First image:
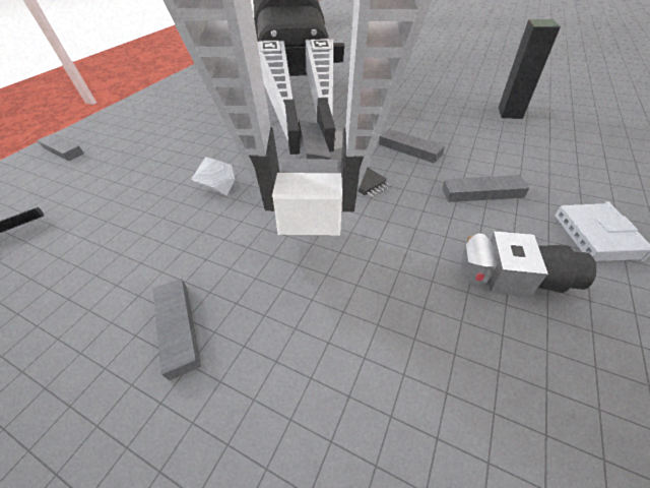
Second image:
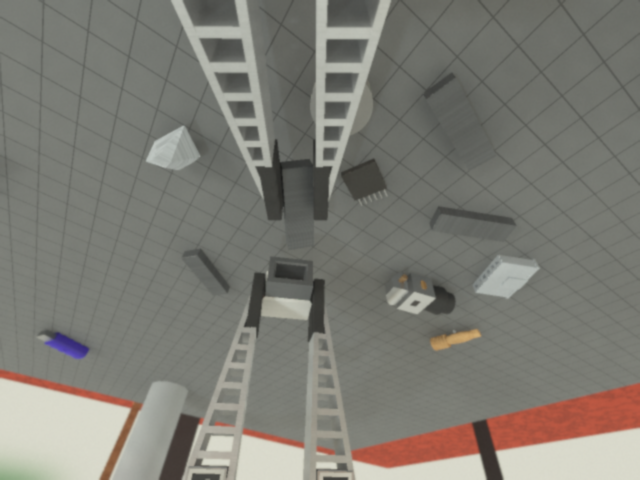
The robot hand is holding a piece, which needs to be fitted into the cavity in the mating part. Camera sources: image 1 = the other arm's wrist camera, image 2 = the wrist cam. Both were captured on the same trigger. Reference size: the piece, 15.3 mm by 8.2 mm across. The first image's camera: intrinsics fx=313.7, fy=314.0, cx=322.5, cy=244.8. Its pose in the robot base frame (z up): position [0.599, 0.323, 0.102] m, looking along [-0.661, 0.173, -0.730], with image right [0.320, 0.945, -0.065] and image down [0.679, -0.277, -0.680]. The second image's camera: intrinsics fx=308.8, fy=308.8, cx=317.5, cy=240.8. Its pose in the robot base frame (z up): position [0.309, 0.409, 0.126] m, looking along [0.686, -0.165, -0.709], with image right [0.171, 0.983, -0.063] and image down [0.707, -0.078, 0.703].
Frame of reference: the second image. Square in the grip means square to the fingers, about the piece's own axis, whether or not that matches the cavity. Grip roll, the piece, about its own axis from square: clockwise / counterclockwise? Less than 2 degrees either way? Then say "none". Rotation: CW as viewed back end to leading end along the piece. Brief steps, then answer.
Across its leading end, its midline runs from [287, 246] to [312, 242]
Square in the fingers, that would run from [287, 244] to [312, 244]
So it's rolled about 14° counterclockwise
Answer: counterclockwise
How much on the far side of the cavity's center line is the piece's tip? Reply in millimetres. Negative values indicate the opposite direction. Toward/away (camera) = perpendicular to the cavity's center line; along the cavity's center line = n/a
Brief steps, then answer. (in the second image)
The second image: leading end at [299, 244], cavity at [291, 270]
The first image: leading end at [317, 161], cavity at [311, 176]
Let g be the gap along the axis, d the offset away from the second image's camera, and s the offset to the right in the second image
s ≈ 2.6 mm
In the second image it looks 16.4 mm out along the axis: 0.67 g + 0.74 d - 0.01 s = 16.4
In the first image it looks 9.6 mm out along the axis: 0.53 g - 0.84 d + 0.15 s = 9.6
Solving: g = 21.6 mm, d = 2.7 mm
Answer: 2.7
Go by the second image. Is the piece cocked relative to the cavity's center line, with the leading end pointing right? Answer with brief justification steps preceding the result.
Leading end at [299, 244]
50 mm back along its center line: [296, 168]
If it were straight, that would be at [313, 170]
The difference has a component of 16.8 px left
At about 2.04 px/mm, that's 16.8 / 2.04 = 8.2 mm
Its back end leans asin(8.2 / 50) = 9° that way, so its leading end points right
Answer: yes
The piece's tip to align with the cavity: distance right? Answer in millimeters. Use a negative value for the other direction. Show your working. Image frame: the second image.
Leading end at [299, 244], cavity at [291, 270]
Gap along the axis ≈ 21.6 mm
Pushed straight in, it lands at [295, 268]
Its miss has a component of 4.0 px right
Scale that way ≈ 1.56 px/mm
Offset = 4.0 / 1.56 = 2.6 mm
Answer: -2.6
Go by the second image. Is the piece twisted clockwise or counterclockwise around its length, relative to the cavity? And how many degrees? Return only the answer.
14 degrees counterclockwise
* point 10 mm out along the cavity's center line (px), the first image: [312, 167]
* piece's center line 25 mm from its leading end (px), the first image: [312, 143]
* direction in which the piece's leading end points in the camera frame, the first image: [0.15, 0.67, -0.73]
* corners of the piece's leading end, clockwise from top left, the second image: [286, 241], [310, 237], [313, 246], [288, 250]
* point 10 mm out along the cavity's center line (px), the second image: [292, 259]
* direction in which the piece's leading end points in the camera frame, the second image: [-0.01, 0.75, 0.66]
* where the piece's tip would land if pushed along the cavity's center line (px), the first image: [316, 180]
